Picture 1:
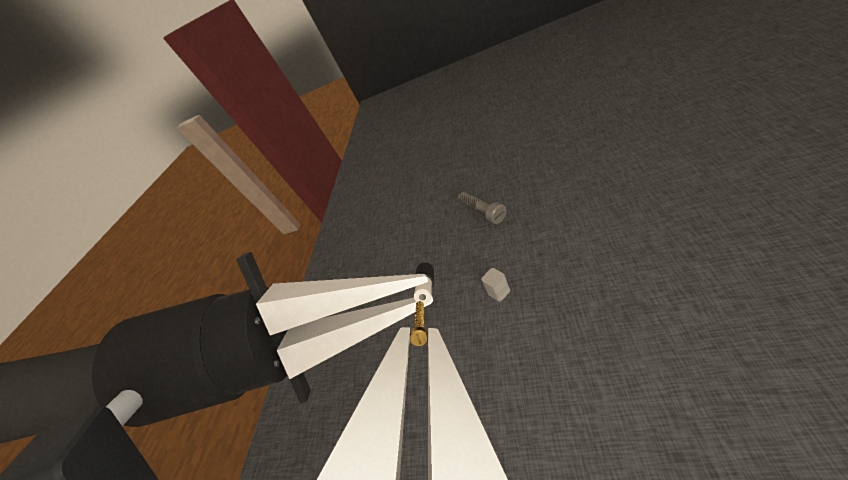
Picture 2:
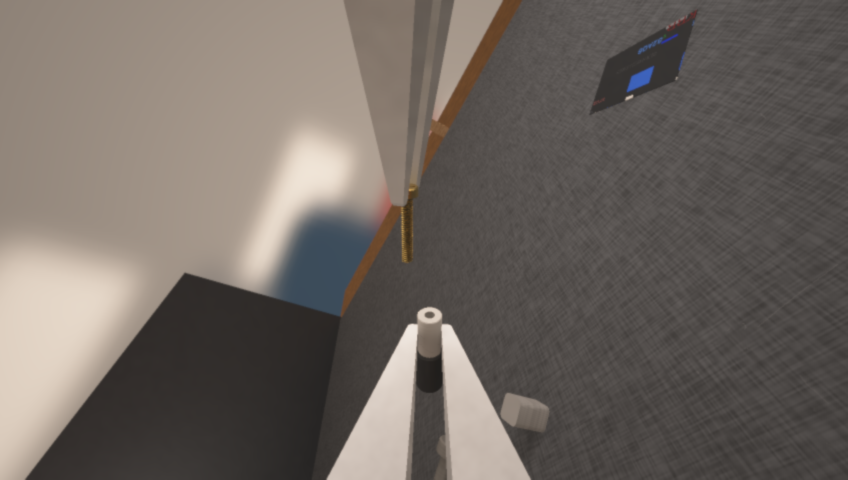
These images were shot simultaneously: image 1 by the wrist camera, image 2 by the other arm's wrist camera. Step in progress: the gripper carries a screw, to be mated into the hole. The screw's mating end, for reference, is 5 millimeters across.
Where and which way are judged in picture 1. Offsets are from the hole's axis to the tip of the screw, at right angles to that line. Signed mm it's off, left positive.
1.1 mm

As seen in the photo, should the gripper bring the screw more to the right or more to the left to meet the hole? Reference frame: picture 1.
It should bring it more to the right.

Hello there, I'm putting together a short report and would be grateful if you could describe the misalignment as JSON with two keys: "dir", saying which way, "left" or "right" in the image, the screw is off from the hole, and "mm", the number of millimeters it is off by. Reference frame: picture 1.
{"dir": "left", "mm": 1.1}

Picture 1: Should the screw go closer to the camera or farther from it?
Farther

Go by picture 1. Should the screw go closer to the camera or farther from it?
Farther

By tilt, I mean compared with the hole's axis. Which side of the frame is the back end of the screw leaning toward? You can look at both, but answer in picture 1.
Right
